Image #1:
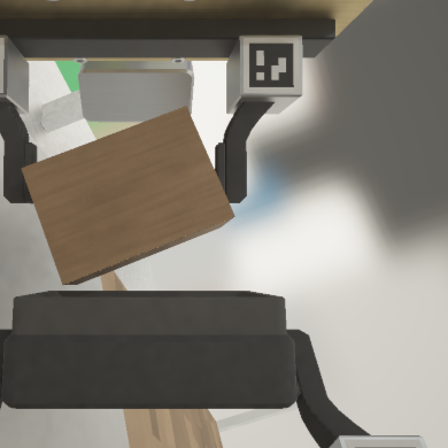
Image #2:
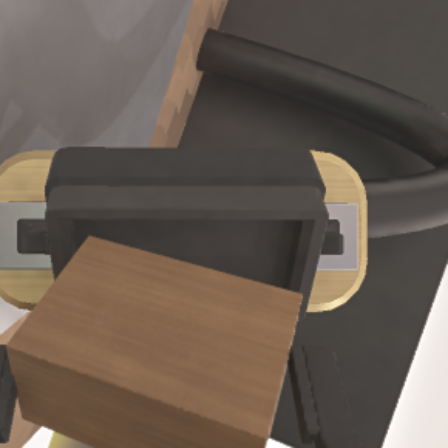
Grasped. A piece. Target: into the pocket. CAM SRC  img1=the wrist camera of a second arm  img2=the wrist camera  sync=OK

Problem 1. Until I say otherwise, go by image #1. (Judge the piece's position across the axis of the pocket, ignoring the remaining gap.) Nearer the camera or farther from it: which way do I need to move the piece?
Nearer the camera.

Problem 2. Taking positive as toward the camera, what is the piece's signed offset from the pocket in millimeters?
-1.8 mm

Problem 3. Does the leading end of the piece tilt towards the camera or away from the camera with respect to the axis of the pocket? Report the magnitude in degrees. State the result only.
Towards, 1 deg

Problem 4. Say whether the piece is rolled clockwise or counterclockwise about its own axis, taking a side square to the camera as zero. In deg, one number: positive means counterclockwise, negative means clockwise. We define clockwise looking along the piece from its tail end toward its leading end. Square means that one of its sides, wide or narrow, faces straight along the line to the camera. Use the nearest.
1
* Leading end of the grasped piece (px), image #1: x=150, y=253
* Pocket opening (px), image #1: x=149, y=293
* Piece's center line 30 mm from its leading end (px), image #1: x=112, y=158
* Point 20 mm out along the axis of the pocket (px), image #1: x=149, y=221
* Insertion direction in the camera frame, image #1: [0.00, 0.99, -0.16]
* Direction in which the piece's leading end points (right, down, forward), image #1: [0.37, 0.91, -0.16]
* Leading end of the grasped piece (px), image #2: x=187, y=300
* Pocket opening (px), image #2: x=184, y=271
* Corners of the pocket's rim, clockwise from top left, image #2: x=67, y=225, x=305, y=225, x=287, y=311, x=77, y=311
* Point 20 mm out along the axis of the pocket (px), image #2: x=188, y=338
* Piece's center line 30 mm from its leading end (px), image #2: x=134, y=413
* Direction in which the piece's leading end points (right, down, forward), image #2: [0.37, -0.54, 0.76]
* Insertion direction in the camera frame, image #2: [0.00, -0.60, 0.80]
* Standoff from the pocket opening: 11.0 mm
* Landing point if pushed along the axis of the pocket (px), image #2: x=185, y=265
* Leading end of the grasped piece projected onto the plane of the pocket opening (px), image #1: x=150, y=293
